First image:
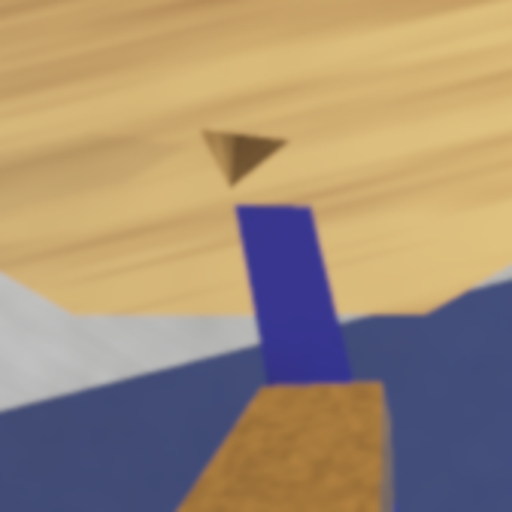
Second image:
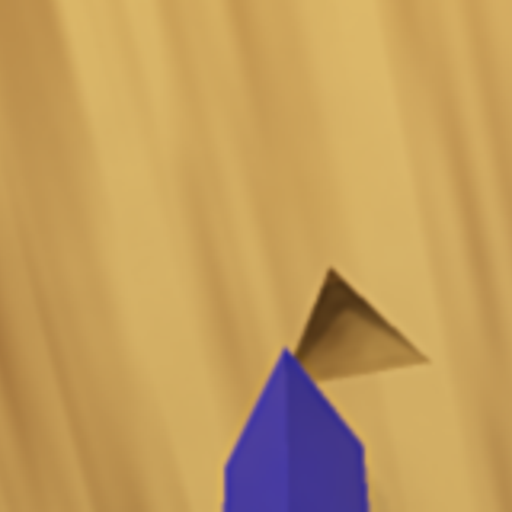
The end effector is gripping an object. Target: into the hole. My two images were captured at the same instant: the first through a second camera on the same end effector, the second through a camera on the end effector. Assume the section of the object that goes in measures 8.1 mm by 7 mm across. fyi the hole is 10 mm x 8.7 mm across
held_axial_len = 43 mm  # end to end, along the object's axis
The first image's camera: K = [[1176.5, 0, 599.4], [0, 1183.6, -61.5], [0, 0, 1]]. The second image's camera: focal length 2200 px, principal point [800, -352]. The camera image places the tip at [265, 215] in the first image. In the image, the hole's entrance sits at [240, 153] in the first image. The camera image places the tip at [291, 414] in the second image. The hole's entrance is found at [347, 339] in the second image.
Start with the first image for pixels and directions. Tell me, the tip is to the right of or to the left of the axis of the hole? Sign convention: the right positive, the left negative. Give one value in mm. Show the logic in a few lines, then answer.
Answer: Tip at [265, 215], hole at [240, 153]
Gap along the axis ≈ 11.8 mm
Pushed straight in, it lands at [269, 134]
Its miss has a component of 28.2 px to the right
Scale that way ≈ 9.34 px/mm
Offset = 28.2 / 9.34 = 3.0 mm
=> 3.0

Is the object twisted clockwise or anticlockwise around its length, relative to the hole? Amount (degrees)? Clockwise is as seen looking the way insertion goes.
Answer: 6° clockwise

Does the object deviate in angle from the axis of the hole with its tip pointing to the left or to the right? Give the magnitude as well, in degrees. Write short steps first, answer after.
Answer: Tip at [265, 215]
10 mm back along its center line: [282, 298]
If it were straight, that would be at [260, 295]
The difference has a component of 21.8 px to the right
At about 10.71 px/mm, that's 21.8 / 10.71 = 2.0 mm
Its tail end leans asin(2.0 / 10) = 12° that way, so its tip points to the left
=> 12° left

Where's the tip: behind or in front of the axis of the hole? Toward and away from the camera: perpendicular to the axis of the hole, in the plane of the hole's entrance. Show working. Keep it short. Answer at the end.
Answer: The first image: tip at [265, 215], hole at [240, 153]
The second image: tip at [291, 414], hole at [347, 339]
Let g be the gap along the axis, d the offset away from the first image's camera, and s the offset to the right in the first image
s ≈ 3.0 mm
In the first image it looks 6.2 mm out along the axis: 0.71 g + 0.7 d - 0.01 s = 6.2
In the second image it looks -2.7 mm across the axis (right is positive): 1.0 d + 0.09 s = -2.7
Solving: g = 11.7 mm, d = -3.0 mm
=> In front

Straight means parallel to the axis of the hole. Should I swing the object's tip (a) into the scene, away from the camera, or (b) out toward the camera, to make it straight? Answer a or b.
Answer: a

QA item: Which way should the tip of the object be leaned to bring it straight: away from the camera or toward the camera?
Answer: The tip should be leaned 4° away from the camera.

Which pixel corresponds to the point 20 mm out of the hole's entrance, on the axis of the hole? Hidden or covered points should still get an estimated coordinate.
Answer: [227, 301]

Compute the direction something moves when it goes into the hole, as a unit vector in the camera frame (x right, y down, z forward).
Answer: [-0.18, -0.58, 0.80]

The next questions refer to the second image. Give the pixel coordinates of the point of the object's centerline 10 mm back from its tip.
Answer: [293, 502]

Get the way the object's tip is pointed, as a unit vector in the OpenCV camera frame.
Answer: [-0.23, -0.15, 0.96]

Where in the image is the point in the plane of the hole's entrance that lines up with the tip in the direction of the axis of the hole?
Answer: [309, 294]

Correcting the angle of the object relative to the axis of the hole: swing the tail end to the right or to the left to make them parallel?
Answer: Left

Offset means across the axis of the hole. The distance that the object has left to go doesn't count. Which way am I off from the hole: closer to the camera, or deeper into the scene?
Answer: Closer to the camera.
